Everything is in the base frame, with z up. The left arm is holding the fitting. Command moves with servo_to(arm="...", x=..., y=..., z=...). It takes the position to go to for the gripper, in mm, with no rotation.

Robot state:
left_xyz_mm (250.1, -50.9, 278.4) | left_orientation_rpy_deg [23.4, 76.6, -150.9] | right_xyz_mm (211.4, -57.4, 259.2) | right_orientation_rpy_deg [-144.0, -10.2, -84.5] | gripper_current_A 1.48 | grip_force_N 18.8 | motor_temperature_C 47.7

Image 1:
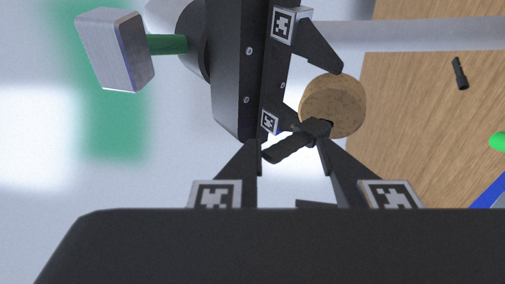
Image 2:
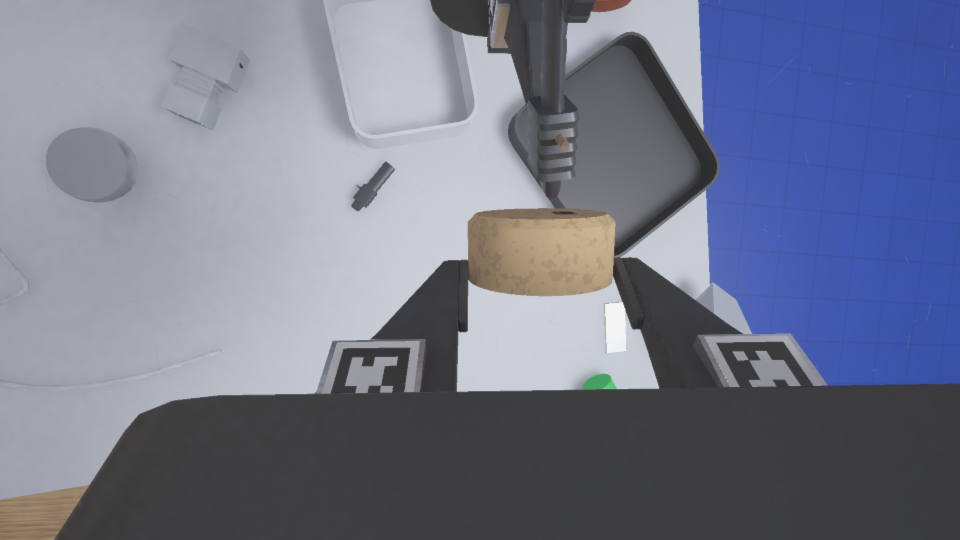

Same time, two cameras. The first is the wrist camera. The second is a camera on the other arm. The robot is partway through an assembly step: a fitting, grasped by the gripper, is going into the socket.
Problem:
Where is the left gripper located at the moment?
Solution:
(250.1, -50.9, 278.4)

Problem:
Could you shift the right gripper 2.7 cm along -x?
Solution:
servo_to(arm="right", x=184.4, y=-57.4, z=259.2)
